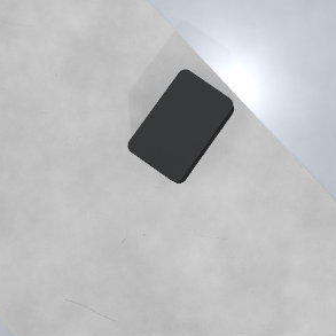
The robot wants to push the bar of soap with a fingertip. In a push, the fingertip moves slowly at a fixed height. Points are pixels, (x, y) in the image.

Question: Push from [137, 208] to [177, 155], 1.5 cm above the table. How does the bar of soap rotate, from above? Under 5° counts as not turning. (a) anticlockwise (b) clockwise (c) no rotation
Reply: a
